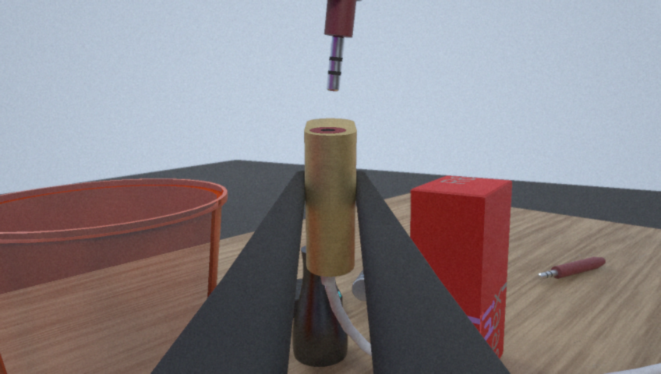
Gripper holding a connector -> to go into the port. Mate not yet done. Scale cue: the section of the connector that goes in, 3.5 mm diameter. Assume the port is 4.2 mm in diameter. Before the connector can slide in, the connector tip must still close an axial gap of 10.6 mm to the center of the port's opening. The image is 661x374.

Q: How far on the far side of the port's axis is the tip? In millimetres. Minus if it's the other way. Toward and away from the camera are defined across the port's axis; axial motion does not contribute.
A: -0.8
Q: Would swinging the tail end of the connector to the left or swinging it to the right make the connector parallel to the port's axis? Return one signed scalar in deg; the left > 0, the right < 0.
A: 6
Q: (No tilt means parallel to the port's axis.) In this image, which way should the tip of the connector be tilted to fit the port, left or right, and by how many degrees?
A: Right, 6 degrees
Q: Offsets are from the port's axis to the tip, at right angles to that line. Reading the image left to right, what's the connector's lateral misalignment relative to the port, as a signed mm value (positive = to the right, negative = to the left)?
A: +1.3 mm
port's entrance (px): (327, 130)
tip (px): (332, 91)
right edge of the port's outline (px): (335, 130)
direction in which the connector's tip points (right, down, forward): [-0.10, 0.97, 0.24]
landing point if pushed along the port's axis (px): (332, 130)
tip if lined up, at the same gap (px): (327, 90)
